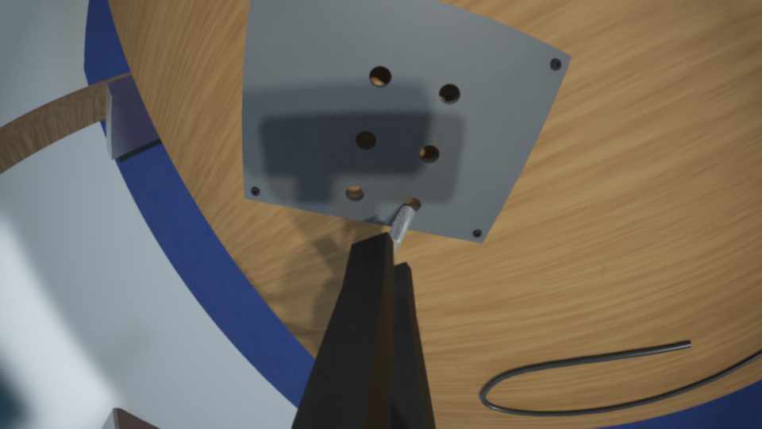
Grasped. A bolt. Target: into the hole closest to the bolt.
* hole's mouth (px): (412, 205)
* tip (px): (408, 210)
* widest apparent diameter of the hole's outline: 18 px
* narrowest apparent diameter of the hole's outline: 14 px
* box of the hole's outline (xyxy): [403, 197, 420, 212]
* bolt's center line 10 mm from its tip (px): (398, 230)
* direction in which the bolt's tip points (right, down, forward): [0.41, -0.74, 0.53]
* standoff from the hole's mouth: 3.4 mm
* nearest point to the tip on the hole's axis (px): (412, 210)
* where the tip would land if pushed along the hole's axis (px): (407, 205)
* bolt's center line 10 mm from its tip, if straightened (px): (409, 227)

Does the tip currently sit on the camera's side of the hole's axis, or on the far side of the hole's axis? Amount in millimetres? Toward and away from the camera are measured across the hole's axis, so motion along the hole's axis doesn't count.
far side, 0.1 mm

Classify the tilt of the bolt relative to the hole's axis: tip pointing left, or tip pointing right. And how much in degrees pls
right, 25 degrees

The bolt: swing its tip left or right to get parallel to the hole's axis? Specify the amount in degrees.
left, 25 degrees

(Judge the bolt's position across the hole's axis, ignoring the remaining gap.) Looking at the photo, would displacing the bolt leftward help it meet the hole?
No

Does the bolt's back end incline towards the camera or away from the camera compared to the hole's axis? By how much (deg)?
away, 13 degrees

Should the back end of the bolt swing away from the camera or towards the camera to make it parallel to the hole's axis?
towards
